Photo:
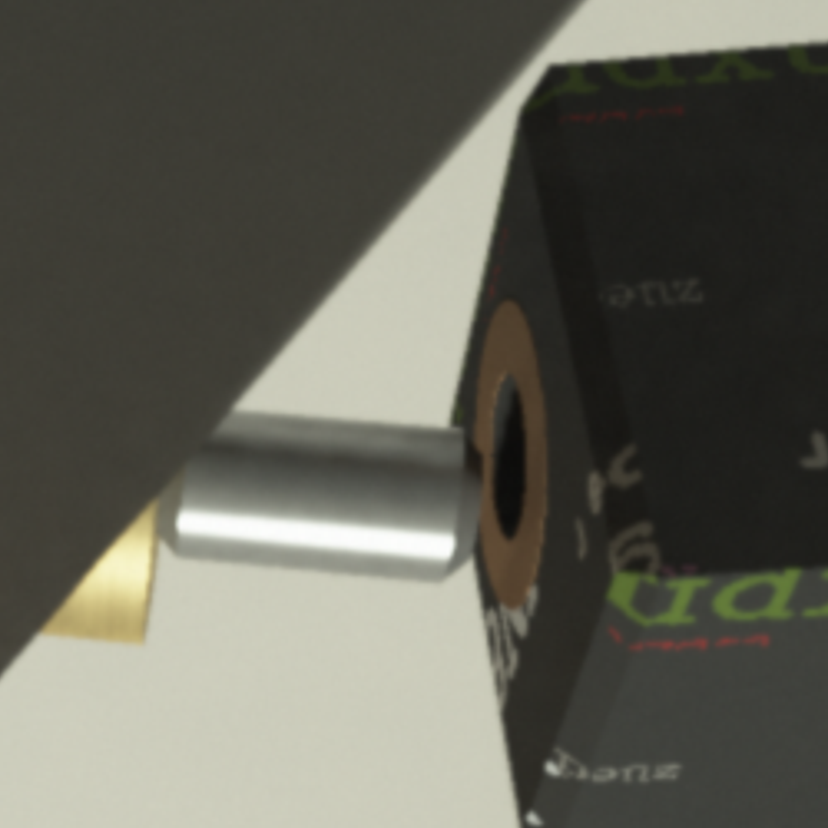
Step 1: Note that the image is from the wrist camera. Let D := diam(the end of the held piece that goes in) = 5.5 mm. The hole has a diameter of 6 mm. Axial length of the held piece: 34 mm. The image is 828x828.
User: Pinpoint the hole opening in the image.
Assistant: (509, 457)
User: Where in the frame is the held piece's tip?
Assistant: (474, 509)
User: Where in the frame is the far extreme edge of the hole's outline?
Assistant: (491, 459)
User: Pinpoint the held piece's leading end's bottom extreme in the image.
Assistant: (466, 563)
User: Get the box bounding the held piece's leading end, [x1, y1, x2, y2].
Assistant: [464, 454, 484, 563]
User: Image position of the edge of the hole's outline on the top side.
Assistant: (507, 372)
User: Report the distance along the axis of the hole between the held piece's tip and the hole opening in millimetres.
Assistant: 1.6 mm
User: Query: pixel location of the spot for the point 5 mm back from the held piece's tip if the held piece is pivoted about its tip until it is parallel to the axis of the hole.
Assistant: (331, 518)
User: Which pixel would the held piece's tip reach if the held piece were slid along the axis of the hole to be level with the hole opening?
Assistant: (520, 506)
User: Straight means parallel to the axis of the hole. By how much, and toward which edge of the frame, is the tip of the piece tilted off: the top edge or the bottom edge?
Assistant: 9° toward the bottom edge
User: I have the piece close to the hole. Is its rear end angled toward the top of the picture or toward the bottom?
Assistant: Top
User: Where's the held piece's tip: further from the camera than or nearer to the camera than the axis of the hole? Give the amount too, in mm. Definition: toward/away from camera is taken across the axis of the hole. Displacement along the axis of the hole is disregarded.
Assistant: nearer, 1.7 mm
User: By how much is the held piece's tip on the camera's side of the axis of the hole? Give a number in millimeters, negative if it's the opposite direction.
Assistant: +1.7
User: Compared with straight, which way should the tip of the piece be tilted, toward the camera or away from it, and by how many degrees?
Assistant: Away from the camera, 6°
